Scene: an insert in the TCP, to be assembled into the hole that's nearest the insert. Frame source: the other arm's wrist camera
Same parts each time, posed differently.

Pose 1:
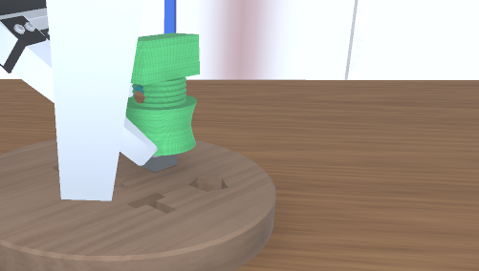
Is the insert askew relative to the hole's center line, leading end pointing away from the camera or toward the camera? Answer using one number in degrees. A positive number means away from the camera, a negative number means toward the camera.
0
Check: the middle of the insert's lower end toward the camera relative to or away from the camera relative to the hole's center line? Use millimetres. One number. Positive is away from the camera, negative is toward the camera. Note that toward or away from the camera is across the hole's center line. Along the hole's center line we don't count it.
0.1
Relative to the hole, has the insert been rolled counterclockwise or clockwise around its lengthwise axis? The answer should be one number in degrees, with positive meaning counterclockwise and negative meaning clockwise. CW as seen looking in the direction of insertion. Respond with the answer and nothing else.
0

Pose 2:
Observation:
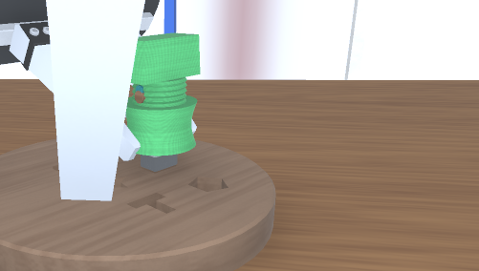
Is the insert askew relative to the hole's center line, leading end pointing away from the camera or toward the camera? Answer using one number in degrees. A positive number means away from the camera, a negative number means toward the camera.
0
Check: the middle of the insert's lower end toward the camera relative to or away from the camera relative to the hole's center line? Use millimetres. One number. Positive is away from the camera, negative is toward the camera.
0.0
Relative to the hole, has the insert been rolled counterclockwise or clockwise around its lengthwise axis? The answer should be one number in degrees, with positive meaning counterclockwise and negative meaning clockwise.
0

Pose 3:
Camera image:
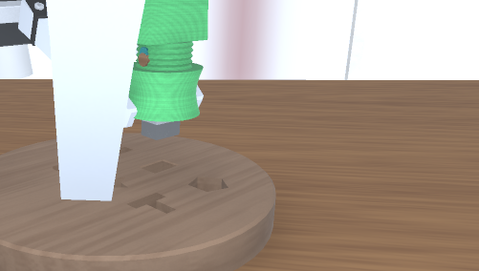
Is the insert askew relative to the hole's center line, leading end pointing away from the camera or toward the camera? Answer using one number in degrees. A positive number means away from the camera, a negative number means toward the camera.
0
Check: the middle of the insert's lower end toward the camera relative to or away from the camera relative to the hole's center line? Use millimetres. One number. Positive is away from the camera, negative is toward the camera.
-3.8
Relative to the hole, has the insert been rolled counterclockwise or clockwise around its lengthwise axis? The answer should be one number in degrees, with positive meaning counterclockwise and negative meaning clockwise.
0

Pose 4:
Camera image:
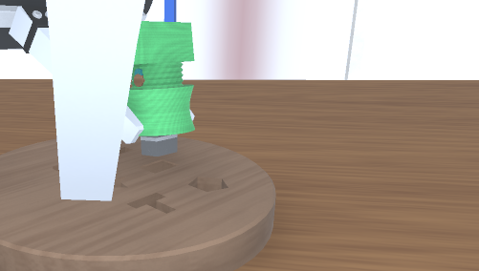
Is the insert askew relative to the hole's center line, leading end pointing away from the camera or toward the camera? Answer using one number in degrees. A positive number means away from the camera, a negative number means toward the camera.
-9
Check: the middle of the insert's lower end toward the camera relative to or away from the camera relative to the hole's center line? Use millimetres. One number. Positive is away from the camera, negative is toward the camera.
2.1
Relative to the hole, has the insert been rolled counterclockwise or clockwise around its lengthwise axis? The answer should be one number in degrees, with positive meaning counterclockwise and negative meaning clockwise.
5

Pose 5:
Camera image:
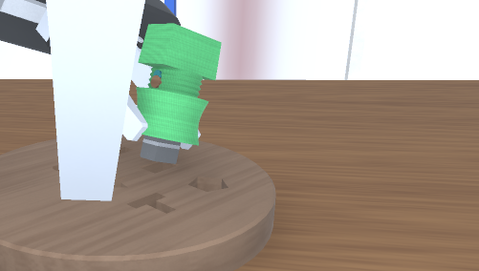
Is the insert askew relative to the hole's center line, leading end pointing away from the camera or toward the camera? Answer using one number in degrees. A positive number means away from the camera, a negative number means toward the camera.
-15
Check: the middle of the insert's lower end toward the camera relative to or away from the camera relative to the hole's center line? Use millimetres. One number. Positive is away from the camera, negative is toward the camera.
-2.0
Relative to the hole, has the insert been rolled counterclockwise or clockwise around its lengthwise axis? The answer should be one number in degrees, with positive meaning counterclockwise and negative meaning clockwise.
-1

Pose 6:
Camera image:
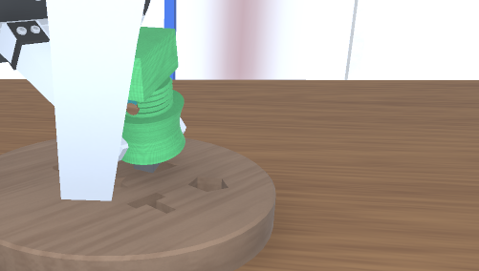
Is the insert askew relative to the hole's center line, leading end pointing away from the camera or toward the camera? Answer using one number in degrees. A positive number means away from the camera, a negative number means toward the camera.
14
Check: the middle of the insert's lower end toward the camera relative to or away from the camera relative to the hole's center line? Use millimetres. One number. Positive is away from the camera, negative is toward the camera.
-1.7
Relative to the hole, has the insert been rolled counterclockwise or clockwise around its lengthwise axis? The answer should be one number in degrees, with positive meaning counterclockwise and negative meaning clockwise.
21

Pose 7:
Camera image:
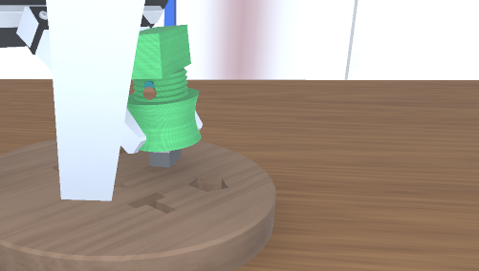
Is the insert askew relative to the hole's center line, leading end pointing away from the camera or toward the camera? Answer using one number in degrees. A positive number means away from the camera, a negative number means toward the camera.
0
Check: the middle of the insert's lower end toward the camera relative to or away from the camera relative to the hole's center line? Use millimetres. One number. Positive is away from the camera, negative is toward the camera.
-3.7
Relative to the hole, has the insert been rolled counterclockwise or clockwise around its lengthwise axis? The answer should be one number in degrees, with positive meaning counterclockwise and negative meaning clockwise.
23

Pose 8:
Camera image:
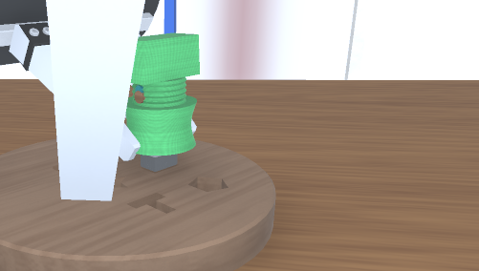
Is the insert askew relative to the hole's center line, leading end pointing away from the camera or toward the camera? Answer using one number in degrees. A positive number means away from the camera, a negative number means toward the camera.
0
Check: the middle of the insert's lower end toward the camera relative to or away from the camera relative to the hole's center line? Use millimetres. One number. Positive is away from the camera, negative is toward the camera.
0.0
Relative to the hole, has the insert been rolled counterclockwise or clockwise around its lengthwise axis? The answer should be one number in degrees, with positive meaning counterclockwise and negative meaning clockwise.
0
